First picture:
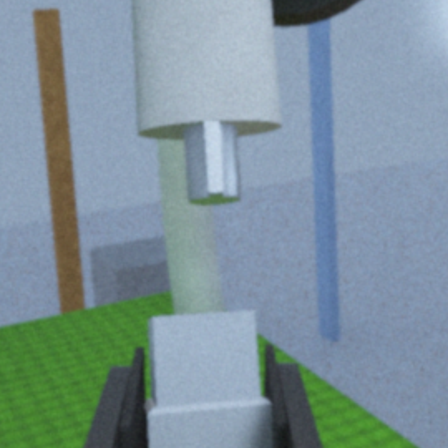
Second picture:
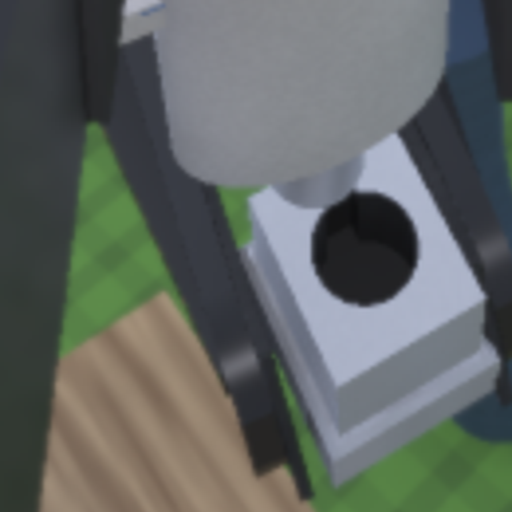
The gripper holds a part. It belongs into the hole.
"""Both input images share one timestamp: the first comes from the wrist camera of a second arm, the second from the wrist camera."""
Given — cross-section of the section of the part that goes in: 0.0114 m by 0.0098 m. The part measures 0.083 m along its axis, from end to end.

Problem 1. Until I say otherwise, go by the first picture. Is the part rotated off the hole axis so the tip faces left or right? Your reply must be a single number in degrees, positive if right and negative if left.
0

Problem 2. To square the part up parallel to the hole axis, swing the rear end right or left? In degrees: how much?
0°

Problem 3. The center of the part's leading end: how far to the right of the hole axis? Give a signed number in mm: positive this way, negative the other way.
4.2

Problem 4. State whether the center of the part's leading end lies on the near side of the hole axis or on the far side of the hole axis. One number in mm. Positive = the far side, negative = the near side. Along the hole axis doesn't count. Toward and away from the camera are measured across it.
-2.2

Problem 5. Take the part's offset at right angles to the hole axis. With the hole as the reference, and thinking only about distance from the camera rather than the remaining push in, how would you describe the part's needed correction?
Further from the camera

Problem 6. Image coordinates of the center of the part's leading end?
[214, 201]

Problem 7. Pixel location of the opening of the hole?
[198, 315]

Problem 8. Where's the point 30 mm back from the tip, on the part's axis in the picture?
[204, 43]

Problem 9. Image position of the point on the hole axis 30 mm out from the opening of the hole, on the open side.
[188, 150]

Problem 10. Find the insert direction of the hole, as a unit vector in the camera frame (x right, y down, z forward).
[0.07, 0.97, -0.22]

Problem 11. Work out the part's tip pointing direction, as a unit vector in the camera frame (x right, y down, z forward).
[0.07, 0.97, -0.22]

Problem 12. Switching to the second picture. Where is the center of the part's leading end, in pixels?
[314, 157]

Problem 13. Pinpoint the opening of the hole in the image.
[364, 247]

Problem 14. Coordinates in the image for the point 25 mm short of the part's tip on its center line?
[307, 32]

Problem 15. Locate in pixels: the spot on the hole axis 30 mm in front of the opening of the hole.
[362, 115]

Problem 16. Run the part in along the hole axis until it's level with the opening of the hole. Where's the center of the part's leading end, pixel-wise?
[318, 241]

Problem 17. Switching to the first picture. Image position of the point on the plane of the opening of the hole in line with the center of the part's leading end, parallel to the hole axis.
[222, 313]
